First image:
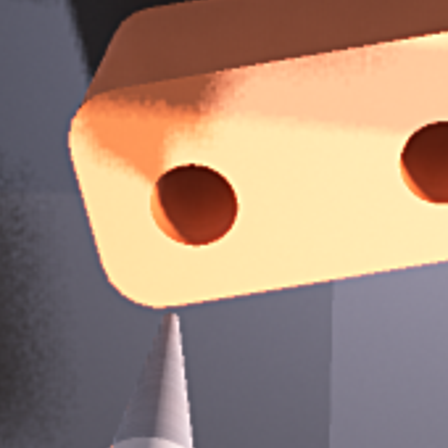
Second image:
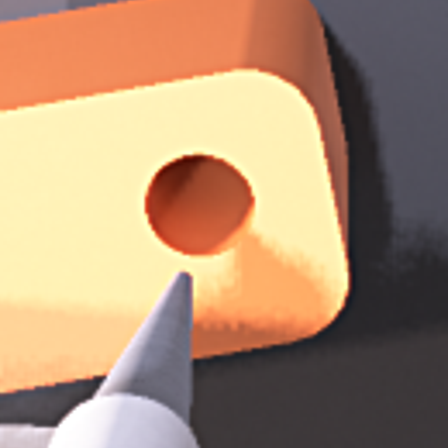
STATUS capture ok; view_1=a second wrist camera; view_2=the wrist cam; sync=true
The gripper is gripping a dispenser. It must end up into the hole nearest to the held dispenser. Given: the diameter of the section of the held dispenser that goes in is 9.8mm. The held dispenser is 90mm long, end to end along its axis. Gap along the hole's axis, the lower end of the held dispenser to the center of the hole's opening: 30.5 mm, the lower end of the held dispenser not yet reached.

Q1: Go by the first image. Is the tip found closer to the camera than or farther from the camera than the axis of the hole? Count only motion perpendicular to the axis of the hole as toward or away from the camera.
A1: Farther
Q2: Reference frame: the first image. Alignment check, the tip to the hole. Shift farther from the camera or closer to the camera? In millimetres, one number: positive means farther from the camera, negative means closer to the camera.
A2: -3.3
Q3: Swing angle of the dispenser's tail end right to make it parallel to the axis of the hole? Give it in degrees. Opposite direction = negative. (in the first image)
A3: -2
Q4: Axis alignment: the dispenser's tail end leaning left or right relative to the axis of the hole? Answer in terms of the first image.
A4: Right
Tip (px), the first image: x=170, y=319
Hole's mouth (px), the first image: x=194, y=205
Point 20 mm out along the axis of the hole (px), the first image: x=180, y=262
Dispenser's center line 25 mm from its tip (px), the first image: x=157, y=418
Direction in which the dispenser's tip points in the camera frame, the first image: [-0.10, -0.48, 0.87]
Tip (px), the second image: x=183, y=280
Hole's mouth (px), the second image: x=200, y=205
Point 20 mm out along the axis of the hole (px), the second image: x=186, y=271
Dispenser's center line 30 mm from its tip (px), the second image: x=141, y=412
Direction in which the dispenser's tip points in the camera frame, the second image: [-0.02, -0.37, 0.93]
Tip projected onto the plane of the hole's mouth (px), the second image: x=203, y=178
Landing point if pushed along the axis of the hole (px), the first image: x=191, y=227
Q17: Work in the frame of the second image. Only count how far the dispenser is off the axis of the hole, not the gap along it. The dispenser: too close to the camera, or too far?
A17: Too close
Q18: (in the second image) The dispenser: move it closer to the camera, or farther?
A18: Farther
